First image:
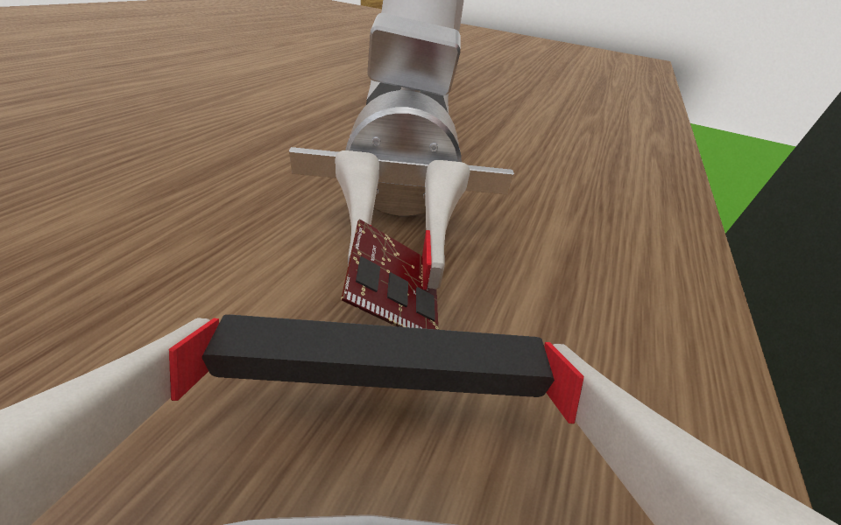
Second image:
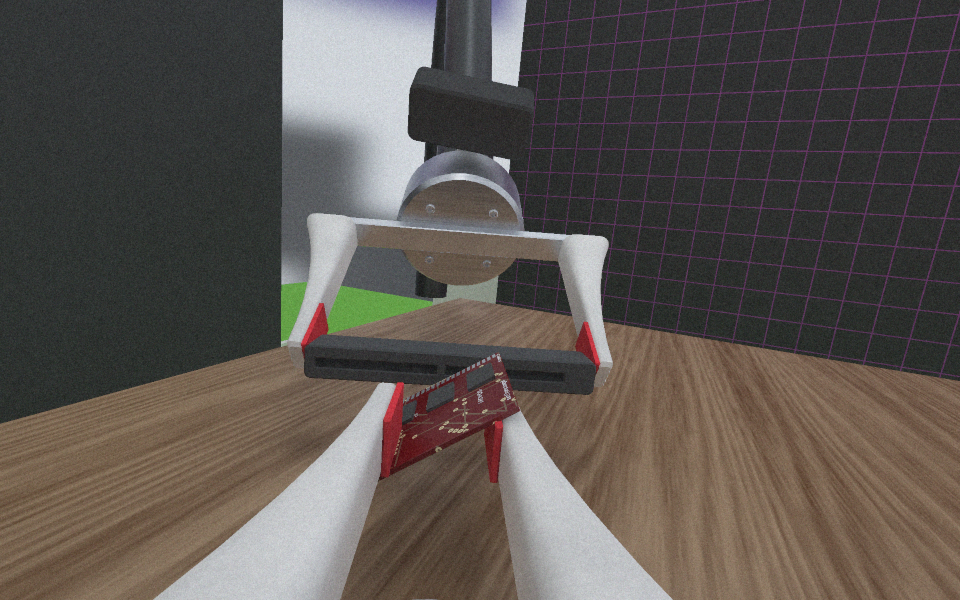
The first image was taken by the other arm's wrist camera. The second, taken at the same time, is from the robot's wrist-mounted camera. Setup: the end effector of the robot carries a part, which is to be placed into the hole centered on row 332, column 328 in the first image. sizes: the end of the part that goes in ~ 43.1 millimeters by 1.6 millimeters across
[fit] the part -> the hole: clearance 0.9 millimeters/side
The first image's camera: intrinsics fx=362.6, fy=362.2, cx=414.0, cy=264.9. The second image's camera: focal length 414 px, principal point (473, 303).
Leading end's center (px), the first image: (393, 323)
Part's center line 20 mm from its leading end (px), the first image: (395, 284)
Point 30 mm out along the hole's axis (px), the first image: (342, 272)
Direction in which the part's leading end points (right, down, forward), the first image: [-0.01, 0.67, -0.74]
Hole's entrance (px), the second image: (505, 374)
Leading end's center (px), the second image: (445, 380)
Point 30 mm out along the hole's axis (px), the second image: (516, 407)
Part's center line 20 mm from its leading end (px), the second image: (443, 403)
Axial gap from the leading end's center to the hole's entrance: 0.7 cm
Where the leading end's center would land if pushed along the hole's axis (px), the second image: (446, 374)
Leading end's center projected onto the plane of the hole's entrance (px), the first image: (392, 339)
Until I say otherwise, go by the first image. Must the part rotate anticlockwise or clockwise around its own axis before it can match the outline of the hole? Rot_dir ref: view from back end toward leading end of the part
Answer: Clockwise
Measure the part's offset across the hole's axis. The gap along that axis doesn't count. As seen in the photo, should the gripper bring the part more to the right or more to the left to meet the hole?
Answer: It should bring it more to the left.
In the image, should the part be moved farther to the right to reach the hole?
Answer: No
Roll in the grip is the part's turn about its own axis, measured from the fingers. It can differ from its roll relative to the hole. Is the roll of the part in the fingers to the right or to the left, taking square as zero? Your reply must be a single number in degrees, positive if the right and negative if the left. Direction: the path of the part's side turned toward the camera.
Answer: 32
